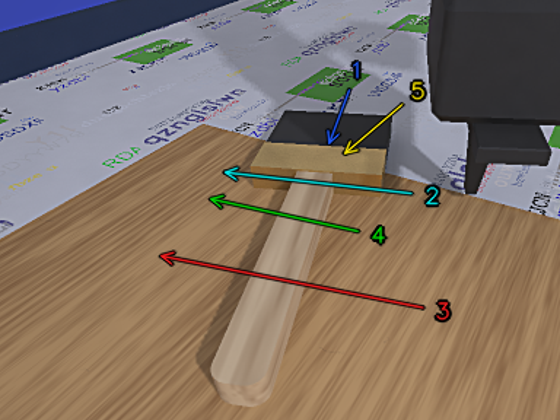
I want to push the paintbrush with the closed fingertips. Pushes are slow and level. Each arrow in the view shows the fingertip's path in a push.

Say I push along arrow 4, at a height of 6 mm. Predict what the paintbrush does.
It slides, and turns clockwise by about 40° (seen from above).
